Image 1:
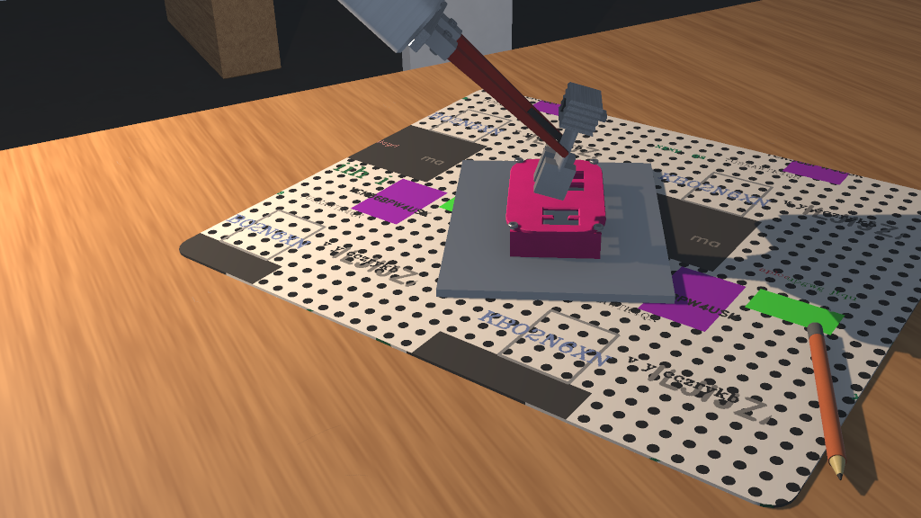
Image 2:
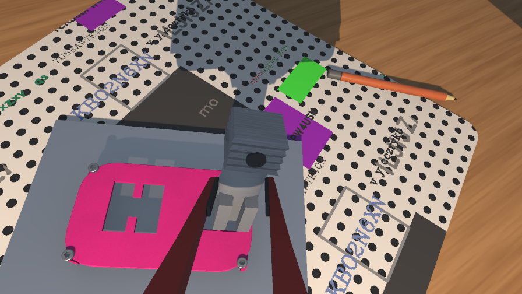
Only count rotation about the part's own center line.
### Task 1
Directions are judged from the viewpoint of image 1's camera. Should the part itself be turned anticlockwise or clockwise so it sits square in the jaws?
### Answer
Clockwise

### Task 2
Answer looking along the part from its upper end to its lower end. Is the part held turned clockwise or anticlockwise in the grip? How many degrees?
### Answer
Anticlockwise, 4.6°

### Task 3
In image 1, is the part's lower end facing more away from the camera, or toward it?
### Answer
Away
